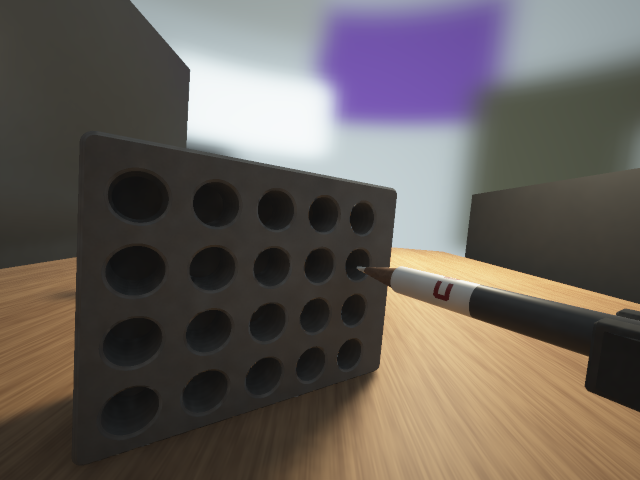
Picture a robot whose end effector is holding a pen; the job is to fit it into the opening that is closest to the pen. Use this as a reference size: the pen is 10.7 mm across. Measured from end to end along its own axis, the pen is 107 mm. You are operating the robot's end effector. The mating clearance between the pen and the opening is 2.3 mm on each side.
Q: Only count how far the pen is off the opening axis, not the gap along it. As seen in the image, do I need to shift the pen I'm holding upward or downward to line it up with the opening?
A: upward
